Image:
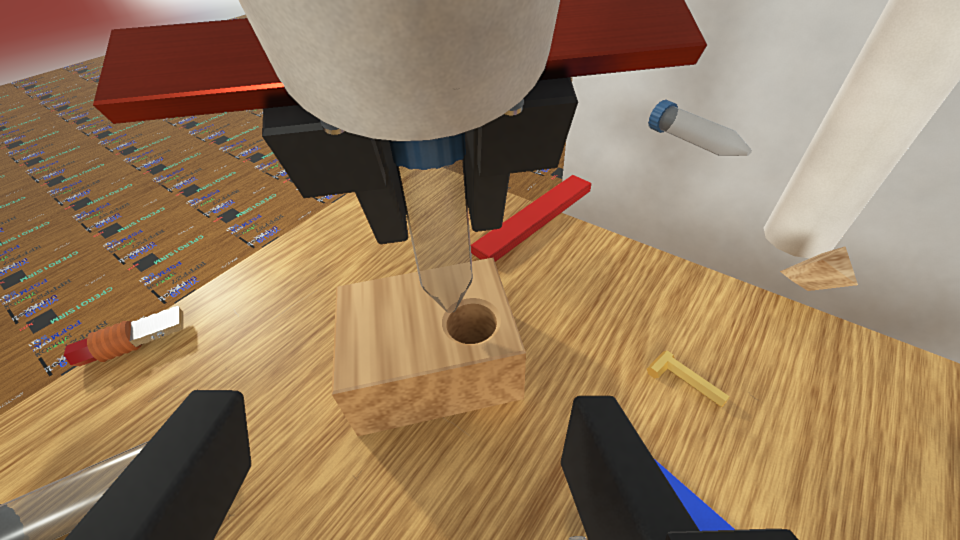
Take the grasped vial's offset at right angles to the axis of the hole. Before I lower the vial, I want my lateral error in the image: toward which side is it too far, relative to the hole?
The left.
